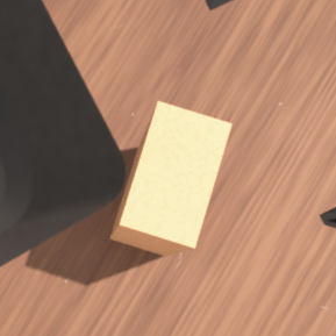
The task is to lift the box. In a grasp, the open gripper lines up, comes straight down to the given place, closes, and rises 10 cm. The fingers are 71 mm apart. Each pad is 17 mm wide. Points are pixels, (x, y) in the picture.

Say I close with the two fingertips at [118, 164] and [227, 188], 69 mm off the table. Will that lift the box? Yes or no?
Yes
